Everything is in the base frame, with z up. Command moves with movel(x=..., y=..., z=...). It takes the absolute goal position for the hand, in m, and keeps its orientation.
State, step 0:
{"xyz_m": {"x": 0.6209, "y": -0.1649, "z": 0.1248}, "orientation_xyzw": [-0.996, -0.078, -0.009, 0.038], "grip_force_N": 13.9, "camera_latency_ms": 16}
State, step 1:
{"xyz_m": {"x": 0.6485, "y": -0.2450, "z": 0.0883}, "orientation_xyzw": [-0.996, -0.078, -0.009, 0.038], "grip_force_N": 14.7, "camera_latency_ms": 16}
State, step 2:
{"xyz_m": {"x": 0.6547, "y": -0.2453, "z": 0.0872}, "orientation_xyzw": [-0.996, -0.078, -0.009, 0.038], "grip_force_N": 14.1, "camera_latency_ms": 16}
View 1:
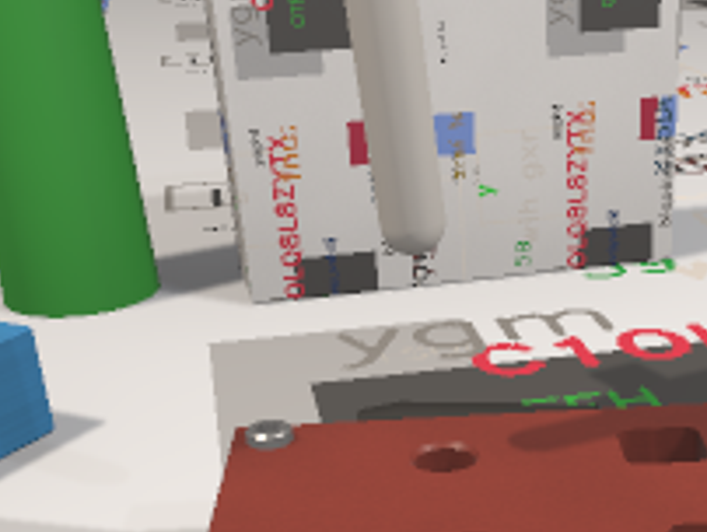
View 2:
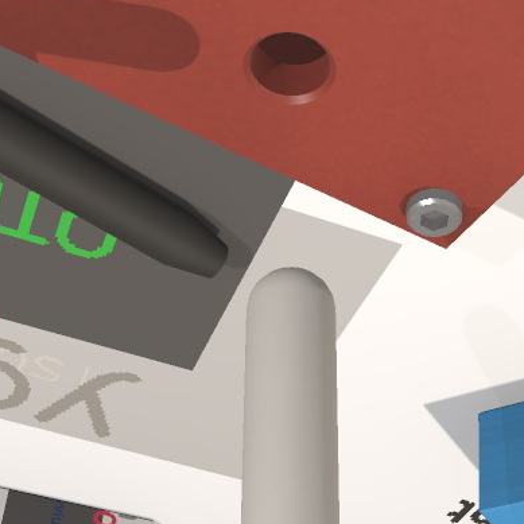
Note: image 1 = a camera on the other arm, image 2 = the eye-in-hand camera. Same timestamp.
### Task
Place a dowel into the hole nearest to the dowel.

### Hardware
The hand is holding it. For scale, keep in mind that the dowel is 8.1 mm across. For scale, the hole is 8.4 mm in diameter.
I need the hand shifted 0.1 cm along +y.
movel(x=0.6547, y=-0.2443, z=0.0872)
